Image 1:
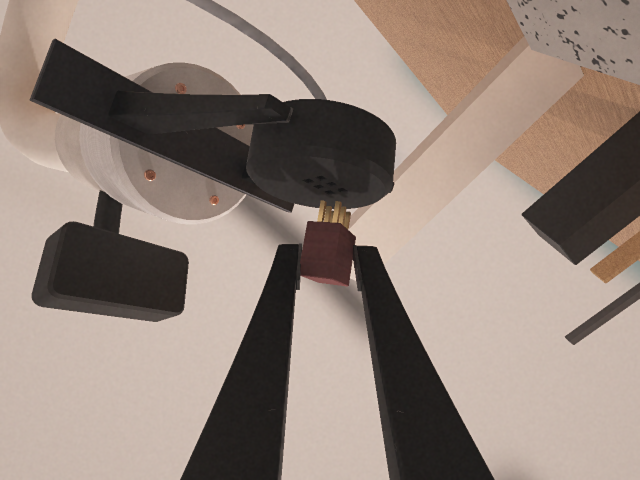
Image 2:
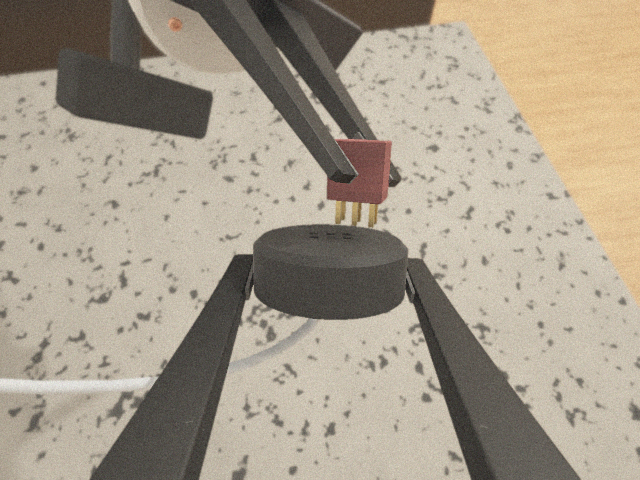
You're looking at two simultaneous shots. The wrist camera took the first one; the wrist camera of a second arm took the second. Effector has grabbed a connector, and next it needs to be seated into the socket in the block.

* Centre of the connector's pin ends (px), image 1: (336, 206)
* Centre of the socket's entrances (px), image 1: (325, 185)
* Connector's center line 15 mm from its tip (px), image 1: (329, 251)
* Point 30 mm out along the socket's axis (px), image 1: (313, 280)
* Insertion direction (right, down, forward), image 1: [0.12, -0.96, 0.23]
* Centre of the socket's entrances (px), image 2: (330, 235)
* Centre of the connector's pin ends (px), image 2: (356, 223)
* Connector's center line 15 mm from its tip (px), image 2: (359, 174)
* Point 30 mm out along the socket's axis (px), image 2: (334, 136)
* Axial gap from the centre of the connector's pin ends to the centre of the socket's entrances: 4 mm
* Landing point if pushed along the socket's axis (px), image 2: (355, 237)
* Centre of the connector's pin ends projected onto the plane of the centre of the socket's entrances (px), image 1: (337, 194)
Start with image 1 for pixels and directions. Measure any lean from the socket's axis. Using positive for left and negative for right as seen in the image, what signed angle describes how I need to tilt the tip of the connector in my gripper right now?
2°
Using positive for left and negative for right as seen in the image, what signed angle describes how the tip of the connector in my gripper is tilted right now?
-2°
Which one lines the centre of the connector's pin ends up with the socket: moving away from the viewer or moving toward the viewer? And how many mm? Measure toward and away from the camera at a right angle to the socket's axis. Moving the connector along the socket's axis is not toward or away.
Toward, 6 mm
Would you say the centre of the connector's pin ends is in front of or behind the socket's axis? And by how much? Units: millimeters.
Behind, 6 mm
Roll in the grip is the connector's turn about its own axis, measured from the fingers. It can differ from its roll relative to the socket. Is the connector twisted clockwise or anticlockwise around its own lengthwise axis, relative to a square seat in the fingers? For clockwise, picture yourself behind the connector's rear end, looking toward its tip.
Anticlockwise
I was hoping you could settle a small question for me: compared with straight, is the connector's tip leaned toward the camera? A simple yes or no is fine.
Yes
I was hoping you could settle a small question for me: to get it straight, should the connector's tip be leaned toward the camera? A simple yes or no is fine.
No
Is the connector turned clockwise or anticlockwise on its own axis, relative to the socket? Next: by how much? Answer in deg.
Clockwise, 19°
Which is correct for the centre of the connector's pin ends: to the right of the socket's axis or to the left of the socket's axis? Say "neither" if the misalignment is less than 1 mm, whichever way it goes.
Right
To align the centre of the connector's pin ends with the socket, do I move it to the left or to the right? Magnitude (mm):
Left, 4 mm
